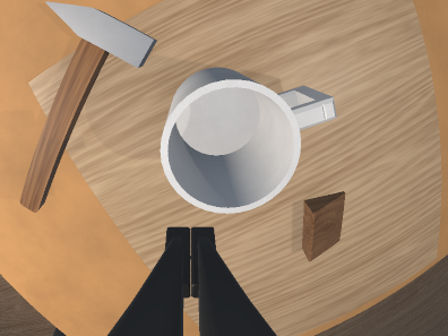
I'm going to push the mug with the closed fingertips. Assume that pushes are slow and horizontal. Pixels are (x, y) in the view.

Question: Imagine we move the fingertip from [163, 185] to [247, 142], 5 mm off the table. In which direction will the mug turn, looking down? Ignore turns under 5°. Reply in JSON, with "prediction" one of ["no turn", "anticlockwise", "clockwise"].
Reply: {"prediction": "anticlockwise"}
